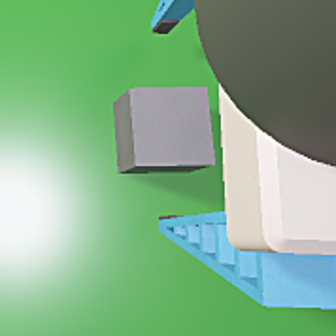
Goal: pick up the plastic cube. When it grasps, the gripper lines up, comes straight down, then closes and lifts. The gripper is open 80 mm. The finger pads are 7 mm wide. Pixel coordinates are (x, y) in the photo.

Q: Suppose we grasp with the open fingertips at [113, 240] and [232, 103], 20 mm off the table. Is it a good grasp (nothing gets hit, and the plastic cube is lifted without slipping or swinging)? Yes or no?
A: No
